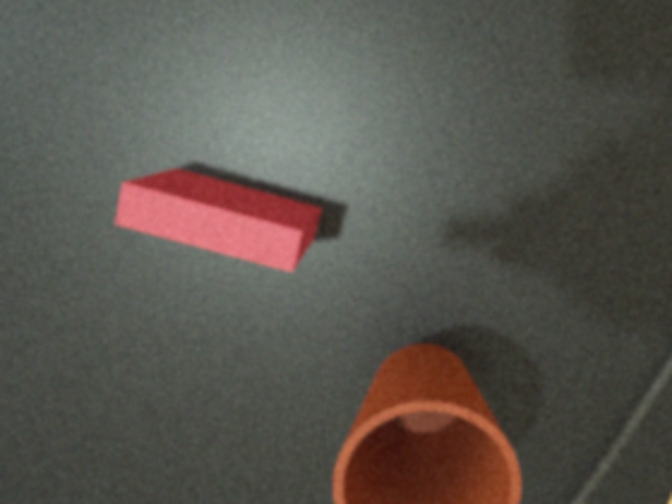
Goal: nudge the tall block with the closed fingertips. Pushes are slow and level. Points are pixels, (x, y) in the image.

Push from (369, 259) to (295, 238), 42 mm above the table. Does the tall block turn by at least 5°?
No
